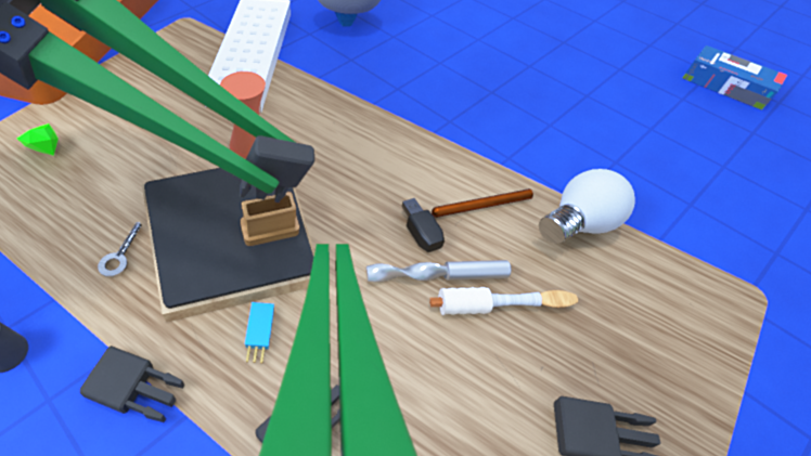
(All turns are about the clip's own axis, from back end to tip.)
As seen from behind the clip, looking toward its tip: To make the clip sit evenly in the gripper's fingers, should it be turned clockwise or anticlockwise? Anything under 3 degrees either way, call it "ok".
clockwise
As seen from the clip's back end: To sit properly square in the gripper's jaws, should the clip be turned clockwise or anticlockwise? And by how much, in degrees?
clockwise, 26 degrees
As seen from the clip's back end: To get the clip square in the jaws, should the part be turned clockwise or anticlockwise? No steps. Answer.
clockwise
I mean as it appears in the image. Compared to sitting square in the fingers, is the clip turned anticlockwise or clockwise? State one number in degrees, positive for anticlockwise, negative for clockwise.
+26
